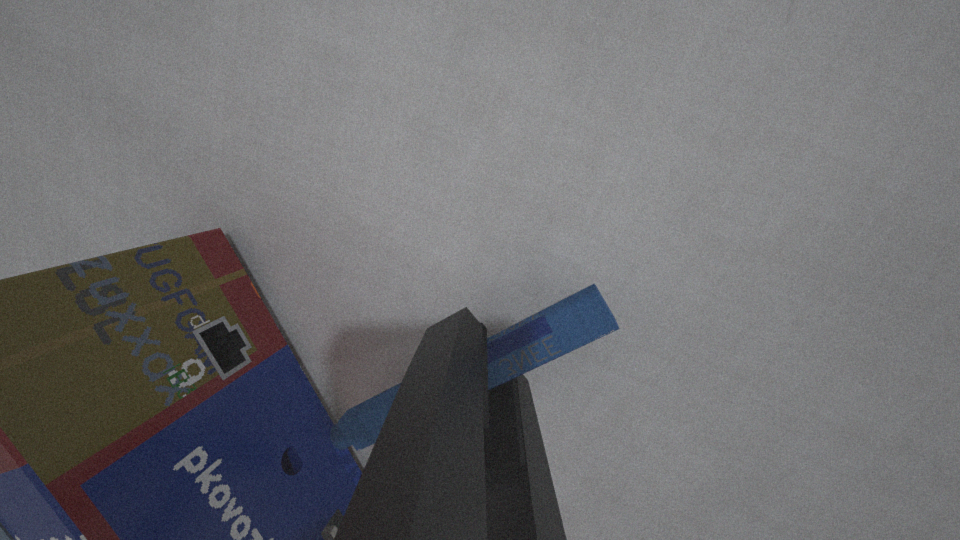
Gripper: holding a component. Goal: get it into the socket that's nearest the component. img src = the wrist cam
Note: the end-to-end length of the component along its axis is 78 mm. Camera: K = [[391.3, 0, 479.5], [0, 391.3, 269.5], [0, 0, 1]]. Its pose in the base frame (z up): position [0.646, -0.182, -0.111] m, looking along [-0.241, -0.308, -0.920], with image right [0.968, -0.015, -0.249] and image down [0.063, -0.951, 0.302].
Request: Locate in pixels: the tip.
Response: (339, 436)
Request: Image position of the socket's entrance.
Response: (292, 460)
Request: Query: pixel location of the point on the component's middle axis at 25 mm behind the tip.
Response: (412, 400)
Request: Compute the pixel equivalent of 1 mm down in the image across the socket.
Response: 4.0
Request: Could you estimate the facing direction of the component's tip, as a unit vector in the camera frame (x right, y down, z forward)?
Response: [-0.83, 0.48, 0.28]
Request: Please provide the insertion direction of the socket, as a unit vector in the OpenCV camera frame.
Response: [-0.88, 0.33, 0.35]
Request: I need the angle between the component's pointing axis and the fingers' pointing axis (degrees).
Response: 90°
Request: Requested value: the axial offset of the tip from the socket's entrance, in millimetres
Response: 14.4 mm
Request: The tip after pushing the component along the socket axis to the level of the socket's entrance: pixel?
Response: (301, 445)
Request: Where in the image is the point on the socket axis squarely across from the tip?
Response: (332, 451)
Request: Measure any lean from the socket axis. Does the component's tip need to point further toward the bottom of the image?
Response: No
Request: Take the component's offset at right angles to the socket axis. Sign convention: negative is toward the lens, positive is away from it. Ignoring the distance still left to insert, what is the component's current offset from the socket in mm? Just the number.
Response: 3.0
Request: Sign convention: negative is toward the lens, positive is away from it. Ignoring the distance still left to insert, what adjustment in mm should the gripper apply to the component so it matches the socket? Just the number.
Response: -3.0
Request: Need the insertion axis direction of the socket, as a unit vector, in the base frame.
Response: [-0.91, -0.41, 0.00]
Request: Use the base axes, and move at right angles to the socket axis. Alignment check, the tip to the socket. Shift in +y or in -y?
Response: -y
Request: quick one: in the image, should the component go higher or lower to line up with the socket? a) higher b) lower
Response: b
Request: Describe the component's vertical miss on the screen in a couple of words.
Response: Too far up
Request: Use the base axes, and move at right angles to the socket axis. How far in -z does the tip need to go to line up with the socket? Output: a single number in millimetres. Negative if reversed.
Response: -4.2
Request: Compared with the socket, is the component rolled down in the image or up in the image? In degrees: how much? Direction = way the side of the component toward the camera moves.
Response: 0°
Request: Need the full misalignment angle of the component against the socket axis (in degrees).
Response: 10°
